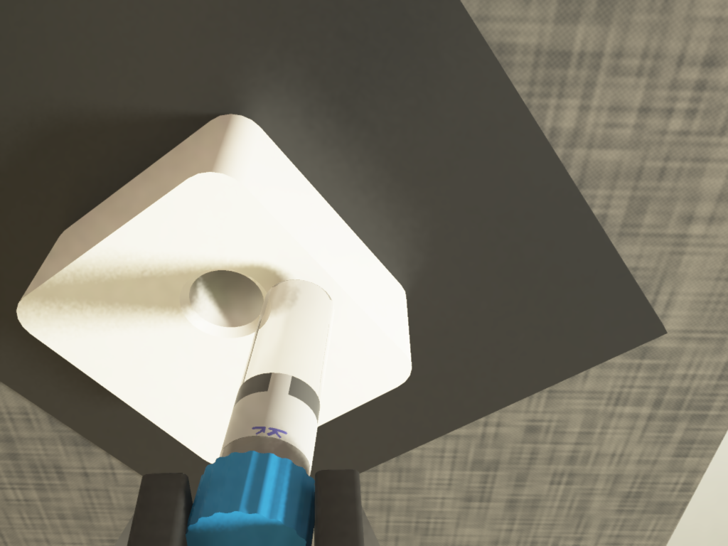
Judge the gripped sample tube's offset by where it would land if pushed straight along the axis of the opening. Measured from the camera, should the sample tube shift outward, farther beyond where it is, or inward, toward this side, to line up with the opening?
Outward
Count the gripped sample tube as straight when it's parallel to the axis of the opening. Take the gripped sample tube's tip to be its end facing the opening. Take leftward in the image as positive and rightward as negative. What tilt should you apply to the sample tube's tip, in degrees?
4°
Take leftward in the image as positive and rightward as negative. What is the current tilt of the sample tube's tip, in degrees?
-4°
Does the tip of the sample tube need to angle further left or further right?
Further left
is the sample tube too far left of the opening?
no
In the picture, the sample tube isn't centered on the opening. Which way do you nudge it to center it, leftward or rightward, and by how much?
Leftward, 16 mm
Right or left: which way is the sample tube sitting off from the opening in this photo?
right
